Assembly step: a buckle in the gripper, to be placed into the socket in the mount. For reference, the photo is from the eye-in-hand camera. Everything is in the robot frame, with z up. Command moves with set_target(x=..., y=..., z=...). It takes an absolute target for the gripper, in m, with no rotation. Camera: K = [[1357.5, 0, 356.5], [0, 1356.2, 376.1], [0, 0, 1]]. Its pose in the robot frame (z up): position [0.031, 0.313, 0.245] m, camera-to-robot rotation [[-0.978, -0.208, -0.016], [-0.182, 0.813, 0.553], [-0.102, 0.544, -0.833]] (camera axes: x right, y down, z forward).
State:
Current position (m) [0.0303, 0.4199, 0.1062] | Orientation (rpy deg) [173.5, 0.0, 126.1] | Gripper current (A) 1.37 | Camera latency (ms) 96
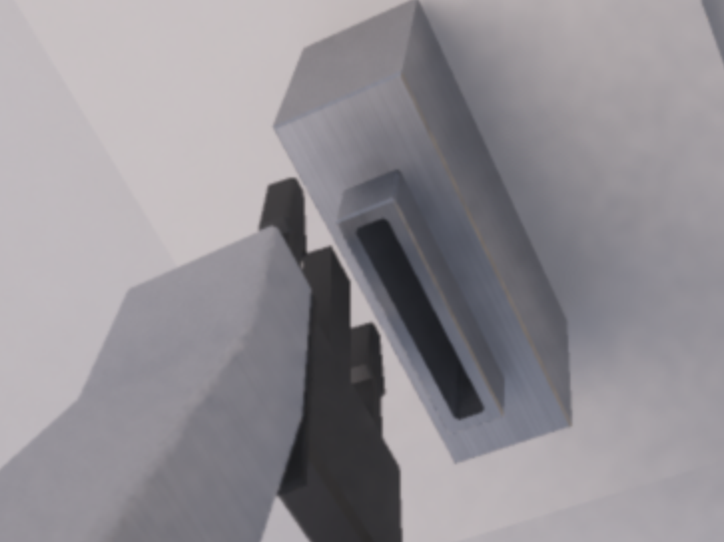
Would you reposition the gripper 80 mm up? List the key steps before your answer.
Now at [0.0303, 0.4199, 0.1062]
Move by [0.0000, 0.0000, 0.0800]
x: 0.0303 + 0.0000 = 0.0303
y: 0.4199 + 0.0000 = 0.4199
z: 0.1062 + 0.0800 = 0.1862
So: set_target(x=0.0303, y=0.4199, z=0.1862)
